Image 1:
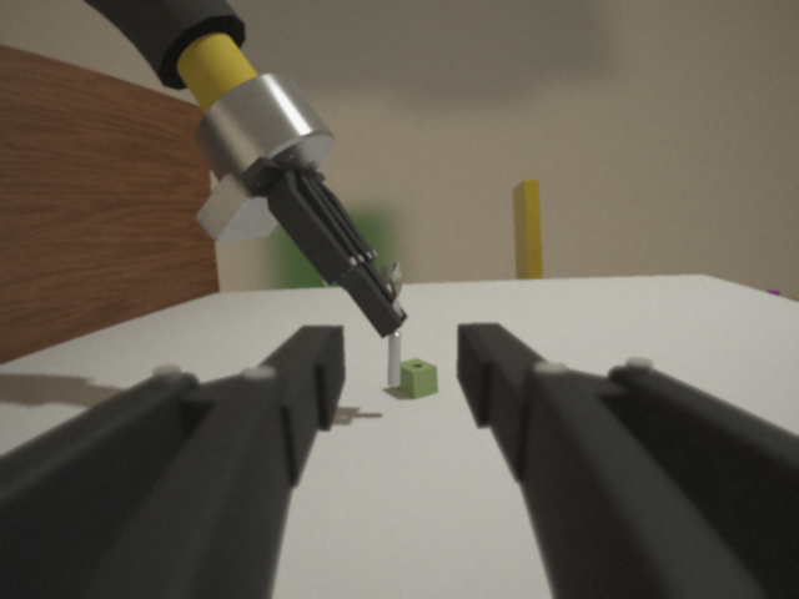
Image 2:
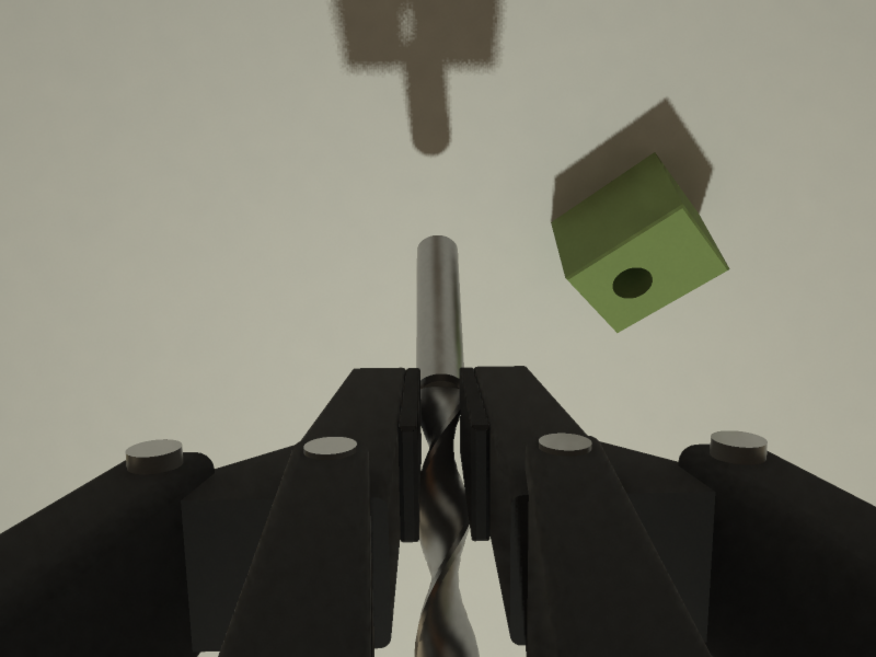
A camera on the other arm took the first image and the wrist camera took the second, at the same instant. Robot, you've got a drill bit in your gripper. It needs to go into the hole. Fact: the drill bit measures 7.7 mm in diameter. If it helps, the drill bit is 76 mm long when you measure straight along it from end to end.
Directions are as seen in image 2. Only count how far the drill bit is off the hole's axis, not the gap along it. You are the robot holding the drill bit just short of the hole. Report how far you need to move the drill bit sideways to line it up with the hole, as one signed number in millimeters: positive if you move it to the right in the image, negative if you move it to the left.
+35.2 mm
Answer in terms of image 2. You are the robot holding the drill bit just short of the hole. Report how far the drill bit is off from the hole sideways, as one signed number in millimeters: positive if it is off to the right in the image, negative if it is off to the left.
-35.2 mm
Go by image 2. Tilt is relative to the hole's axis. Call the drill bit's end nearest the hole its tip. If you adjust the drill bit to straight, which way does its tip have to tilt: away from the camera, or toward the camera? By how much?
Away from the camera, 5 degrees
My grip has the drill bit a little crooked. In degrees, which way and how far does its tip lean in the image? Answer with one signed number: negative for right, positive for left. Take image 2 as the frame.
-2°
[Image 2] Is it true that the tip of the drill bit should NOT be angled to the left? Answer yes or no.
no
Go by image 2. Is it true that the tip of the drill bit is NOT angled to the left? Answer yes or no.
yes
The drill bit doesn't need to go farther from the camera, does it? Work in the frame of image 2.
Yes, it does.
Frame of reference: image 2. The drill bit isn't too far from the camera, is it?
No, it isn't.
